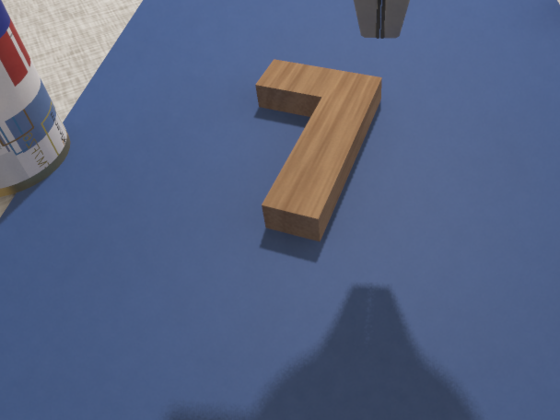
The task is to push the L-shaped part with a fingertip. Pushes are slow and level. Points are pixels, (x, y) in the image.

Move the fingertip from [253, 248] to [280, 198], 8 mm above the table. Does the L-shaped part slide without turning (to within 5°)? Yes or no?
Yes
